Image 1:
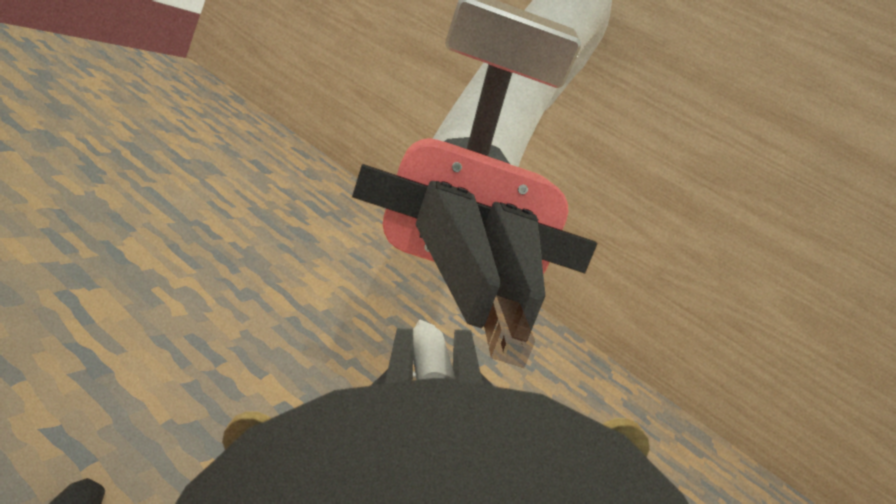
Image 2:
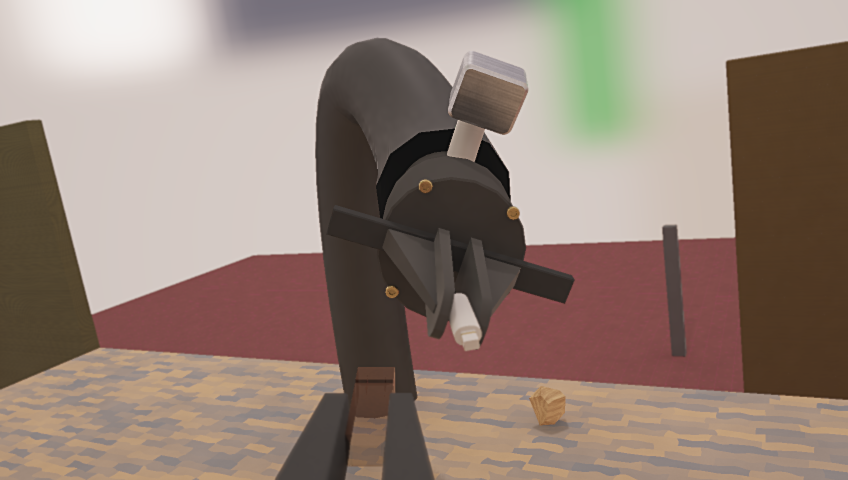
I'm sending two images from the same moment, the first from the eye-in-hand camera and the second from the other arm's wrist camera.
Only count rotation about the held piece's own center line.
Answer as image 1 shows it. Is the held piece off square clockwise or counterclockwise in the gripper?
Clockwise

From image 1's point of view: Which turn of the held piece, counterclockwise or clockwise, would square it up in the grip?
Counterclockwise

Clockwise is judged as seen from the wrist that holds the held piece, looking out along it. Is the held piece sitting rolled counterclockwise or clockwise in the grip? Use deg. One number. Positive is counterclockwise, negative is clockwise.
-25

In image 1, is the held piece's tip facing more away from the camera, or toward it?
Away

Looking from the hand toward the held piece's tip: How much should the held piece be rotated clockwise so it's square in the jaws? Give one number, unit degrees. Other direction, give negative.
-25
